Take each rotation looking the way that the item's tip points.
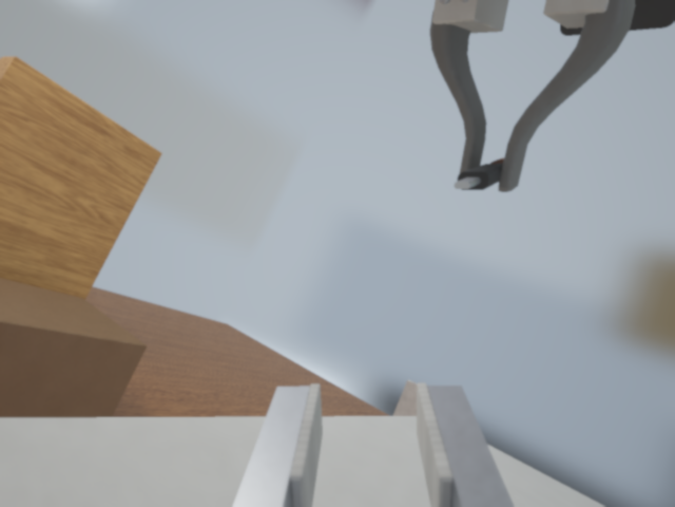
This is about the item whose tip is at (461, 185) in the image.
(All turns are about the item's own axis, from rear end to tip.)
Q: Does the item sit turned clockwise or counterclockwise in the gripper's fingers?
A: clockwise
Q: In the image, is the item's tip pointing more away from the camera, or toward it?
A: toward
